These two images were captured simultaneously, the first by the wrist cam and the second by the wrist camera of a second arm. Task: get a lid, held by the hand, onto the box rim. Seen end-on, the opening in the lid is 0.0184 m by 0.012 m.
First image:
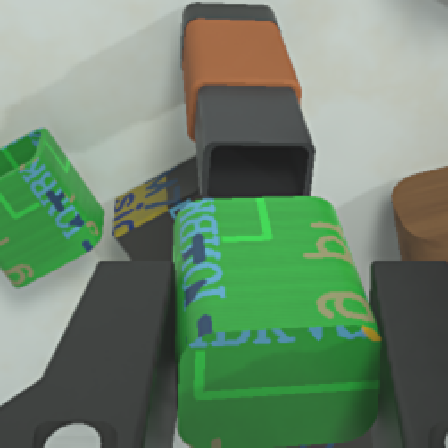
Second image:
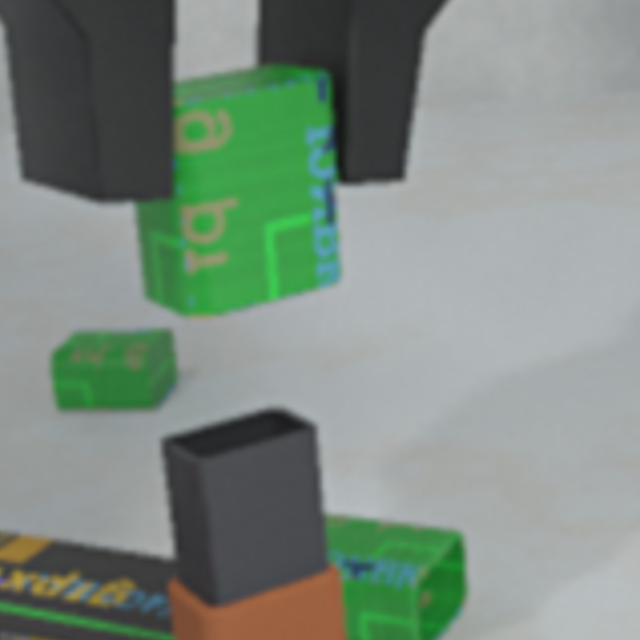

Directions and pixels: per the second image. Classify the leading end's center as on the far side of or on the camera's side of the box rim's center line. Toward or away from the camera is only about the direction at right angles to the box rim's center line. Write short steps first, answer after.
The second image: leading end at (243, 288), box rim at (238, 433)
The first image: leading end at (255, 246), box rim at (258, 173)
Let g be the gap along the axis, d the offset away from the second image's camera, and s the offset to the right in the second image
s ≈ 2.3 mm
In the second image it looks 16.4 mm out along the axis: 0.94 g + 0.35 d = 16.4
In the first image it looks -2.4 mm across the axis (right is positive): -0.67 d - 0.74 s = -2.4
Solving: g = 17.1 mm, d = 1.0 mm
=> far side
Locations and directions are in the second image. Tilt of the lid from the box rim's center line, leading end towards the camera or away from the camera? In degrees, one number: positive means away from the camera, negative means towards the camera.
1
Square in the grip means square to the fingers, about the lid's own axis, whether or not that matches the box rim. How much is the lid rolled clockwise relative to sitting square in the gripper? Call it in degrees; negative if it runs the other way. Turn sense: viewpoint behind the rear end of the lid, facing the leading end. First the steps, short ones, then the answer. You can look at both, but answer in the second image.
Across its leading end, its midline runs from (162, 309) to (319, 269)
Square in the fingers, that would run from (164, 310) to (316, 268)
So it's rolled about 3° clockwise
=> 3
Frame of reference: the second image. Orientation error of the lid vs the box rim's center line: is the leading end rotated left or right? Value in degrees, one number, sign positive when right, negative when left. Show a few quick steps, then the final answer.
Leading end at (243, 288)
20 mm back along its center line: (227, 115)
If it were straight, that would be at (225, 115)
The difference has a component of 2.0 px right
At about 8.98 px/mm, that's 2.0 / 8.98 = 0.2 mm
Its rear end leans asin(0.2 / 20) = 1° that way, so its leading end points left
=> -1
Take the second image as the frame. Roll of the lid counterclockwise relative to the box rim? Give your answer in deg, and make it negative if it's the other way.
2
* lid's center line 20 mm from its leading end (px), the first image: (276, 363)
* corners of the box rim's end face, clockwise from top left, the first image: (204, 141), (316, 143), (309, 203), (199, 203)
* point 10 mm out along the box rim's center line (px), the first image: (266, 213)
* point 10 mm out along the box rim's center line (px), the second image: (229, 352)
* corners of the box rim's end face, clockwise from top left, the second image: (155, 439), (278, 404), (322, 427), (194, 464)
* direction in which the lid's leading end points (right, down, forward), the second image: [0.09, 0.93, 0.34]
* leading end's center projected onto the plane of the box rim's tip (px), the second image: (257, 427)
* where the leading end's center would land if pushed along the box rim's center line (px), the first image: (241, 172)
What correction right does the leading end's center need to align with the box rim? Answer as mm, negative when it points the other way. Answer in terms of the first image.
2.4
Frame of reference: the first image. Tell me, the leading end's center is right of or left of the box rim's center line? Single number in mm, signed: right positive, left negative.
-2.4
